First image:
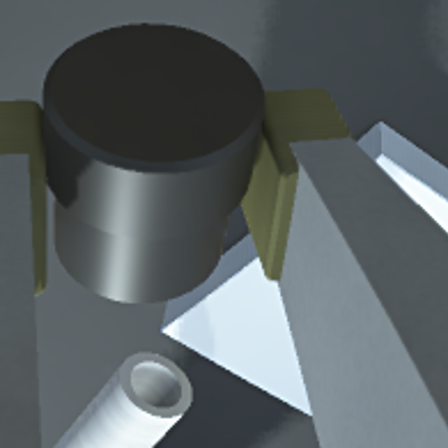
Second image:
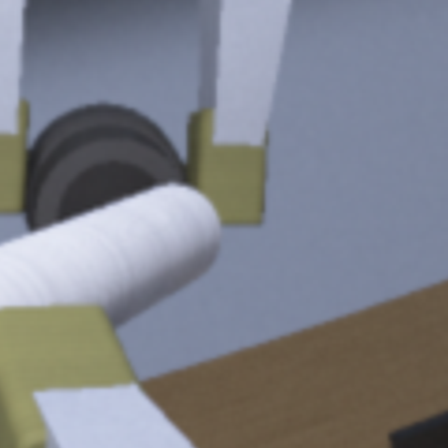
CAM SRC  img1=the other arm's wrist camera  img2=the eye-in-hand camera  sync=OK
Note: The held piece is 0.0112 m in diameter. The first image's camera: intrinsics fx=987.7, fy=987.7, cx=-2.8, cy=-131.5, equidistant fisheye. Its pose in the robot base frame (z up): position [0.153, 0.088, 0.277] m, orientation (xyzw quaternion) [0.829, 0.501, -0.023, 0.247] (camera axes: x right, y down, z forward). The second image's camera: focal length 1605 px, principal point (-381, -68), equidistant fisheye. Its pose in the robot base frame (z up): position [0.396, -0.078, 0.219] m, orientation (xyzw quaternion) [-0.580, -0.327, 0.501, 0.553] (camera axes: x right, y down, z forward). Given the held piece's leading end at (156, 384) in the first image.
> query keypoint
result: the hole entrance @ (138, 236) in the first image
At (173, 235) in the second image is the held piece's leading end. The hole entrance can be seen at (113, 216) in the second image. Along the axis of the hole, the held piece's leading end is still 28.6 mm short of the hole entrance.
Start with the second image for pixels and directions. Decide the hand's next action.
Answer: Tilt the held piece's back end 22° to the right and 4° toward the bottom of the picture, pivoting on its tip. Move the held piece 4 mm to the left and 4 mm toward the bottom of the picture. Then push it straight in.
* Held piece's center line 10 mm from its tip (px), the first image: (124, 421)
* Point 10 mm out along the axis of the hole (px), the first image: (132, 285)
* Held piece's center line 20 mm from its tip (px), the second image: (121, 260)
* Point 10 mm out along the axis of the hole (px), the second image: (119, 233)
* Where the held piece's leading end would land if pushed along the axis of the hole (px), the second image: (148, 187)
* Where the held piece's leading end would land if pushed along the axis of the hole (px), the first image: (179, 259)
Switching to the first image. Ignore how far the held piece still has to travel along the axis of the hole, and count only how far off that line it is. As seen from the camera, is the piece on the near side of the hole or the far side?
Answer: near
